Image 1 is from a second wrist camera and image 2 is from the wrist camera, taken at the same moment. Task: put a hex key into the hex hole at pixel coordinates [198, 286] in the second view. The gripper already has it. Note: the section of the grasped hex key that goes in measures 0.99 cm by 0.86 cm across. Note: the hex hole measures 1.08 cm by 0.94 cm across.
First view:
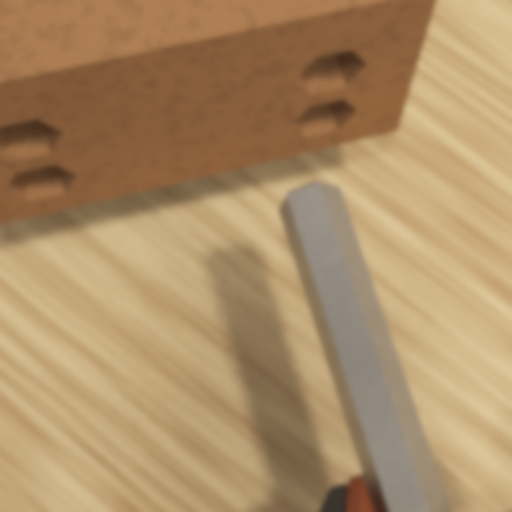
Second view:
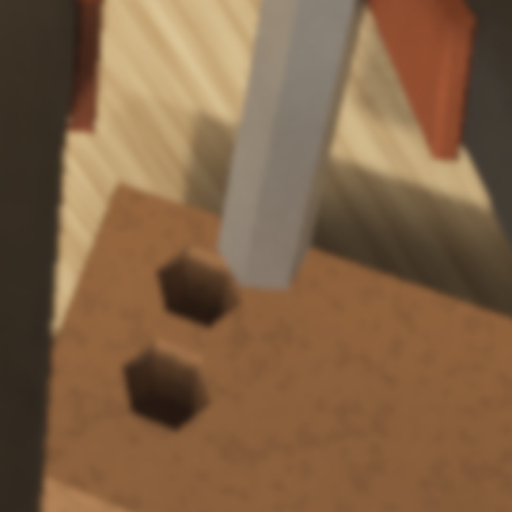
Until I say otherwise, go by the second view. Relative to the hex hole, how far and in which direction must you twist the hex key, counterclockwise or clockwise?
Twist it 17° clockwise.

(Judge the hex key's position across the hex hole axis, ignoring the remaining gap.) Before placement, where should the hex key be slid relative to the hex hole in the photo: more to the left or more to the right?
It should be slid more to the left.

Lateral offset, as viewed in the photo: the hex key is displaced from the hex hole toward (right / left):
Right

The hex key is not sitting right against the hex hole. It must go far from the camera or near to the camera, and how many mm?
Far from the camera, by 2 mm.
